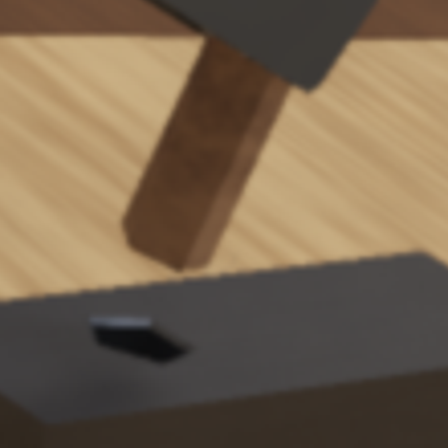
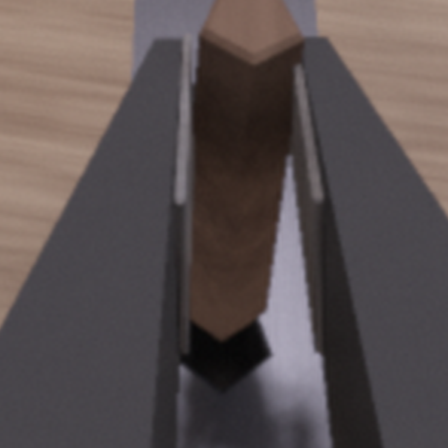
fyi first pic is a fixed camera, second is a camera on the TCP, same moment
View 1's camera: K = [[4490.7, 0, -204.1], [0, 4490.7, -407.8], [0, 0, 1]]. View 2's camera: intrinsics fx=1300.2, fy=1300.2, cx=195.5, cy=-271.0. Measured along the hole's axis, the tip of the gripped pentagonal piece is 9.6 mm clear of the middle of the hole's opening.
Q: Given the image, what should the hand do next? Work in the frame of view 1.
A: Swing the gripped pentagonal piece's top 11° left and 5° closer to the camera, pivoting on its tip. Then guide it straight in.

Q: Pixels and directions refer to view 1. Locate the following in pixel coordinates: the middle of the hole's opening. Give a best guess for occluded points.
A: x=139, y=338

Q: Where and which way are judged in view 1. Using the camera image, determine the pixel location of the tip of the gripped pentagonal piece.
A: x=158, y=253

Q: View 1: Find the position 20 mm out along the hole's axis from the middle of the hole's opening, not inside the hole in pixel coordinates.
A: x=180, y=160

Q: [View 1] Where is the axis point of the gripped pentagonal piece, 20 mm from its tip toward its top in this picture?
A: x=238, y=82

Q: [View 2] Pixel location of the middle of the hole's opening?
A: x=221, y=339

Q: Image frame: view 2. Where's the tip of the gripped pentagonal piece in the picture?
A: x=220, y=300

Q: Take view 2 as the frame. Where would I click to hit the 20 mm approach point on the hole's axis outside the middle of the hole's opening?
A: x=219, y=255

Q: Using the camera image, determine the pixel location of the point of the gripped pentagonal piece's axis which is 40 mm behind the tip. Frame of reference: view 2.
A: x=250, y=31

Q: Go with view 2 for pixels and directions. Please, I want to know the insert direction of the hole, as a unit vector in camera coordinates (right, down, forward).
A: [0.02, 0.76, 0.65]

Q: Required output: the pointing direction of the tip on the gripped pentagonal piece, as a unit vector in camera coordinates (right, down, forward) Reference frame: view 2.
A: [-0.06, 0.87, 0.49]

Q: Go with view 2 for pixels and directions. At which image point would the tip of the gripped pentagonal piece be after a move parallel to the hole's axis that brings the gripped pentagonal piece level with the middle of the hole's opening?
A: x=221, y=339

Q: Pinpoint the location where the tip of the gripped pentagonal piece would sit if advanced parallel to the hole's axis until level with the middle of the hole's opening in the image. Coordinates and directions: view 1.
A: x=139, y=338

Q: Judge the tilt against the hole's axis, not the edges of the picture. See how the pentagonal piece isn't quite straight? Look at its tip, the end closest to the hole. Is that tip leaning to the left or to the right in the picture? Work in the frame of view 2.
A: Left

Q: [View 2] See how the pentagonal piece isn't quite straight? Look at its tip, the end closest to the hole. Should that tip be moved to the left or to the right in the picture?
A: Right

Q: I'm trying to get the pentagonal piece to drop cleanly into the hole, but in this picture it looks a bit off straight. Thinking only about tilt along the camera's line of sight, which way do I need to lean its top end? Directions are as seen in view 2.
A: Toward the camera

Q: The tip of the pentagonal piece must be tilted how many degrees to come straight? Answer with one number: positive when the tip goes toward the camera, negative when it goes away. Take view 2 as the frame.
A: -11°
